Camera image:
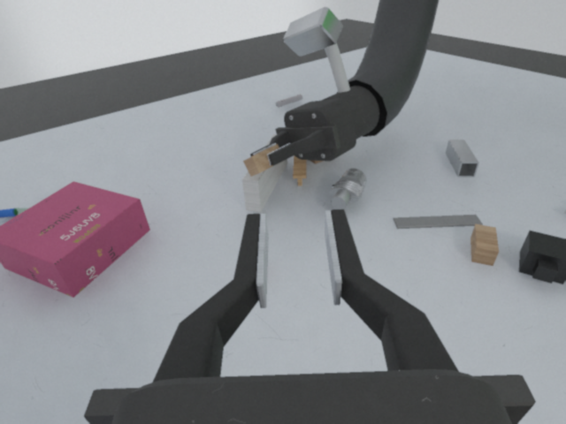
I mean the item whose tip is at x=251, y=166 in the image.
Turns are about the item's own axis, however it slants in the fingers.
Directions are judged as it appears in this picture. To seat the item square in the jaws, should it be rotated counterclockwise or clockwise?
clockwise
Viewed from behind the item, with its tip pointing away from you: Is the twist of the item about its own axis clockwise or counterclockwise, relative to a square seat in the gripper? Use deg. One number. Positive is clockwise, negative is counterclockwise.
16.7
